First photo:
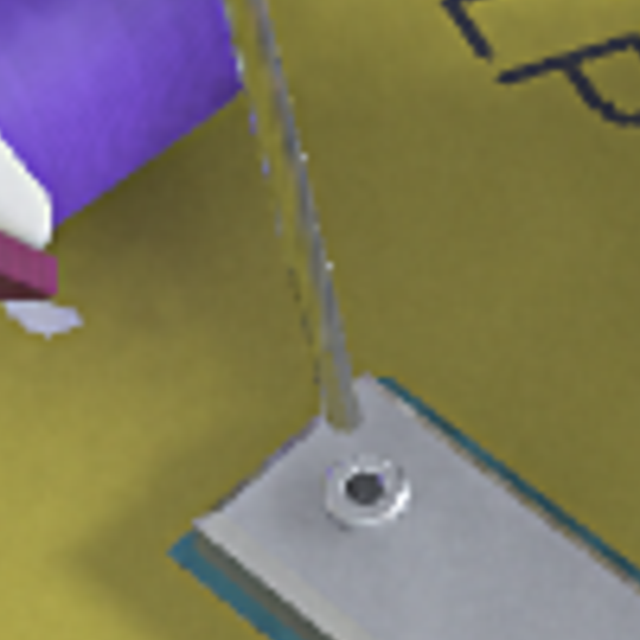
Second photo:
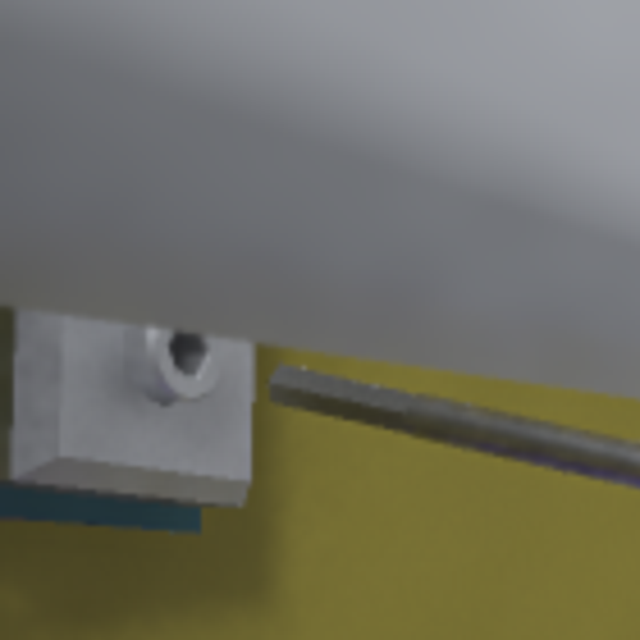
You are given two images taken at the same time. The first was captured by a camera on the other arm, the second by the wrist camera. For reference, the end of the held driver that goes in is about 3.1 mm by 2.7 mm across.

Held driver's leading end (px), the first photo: (346, 422)
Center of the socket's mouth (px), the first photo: (364, 487)
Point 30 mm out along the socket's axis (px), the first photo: (360, 268)
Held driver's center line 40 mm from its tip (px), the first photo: (254, 44)
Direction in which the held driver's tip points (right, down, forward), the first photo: [0.17, 0.61, 0.78]
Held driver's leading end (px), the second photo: (281, 384)
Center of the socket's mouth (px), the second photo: (189, 350)
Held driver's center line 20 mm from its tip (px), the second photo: (556, 446)
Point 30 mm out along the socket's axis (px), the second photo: (614, 350)
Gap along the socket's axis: 6.8 mm
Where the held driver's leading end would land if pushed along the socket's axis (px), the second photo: (185, 384)
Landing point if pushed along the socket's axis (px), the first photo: (347, 468)

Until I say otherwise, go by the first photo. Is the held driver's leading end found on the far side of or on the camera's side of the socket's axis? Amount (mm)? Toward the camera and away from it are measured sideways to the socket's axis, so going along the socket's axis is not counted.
Far side, 1.9 mm

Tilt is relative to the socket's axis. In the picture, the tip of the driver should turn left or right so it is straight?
left

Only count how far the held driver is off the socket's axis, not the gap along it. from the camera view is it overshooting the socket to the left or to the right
to the left

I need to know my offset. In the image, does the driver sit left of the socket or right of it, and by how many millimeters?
Left of it, 1.4 mm

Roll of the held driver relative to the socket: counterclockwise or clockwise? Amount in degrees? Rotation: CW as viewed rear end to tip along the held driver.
Hard to tell from this view: probably between 22 degrees clockwise and 8 degrees counterclockwise. A closer look or another angle would help.

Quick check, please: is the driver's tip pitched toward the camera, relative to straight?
Yes

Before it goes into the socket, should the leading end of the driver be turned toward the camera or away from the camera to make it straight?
away
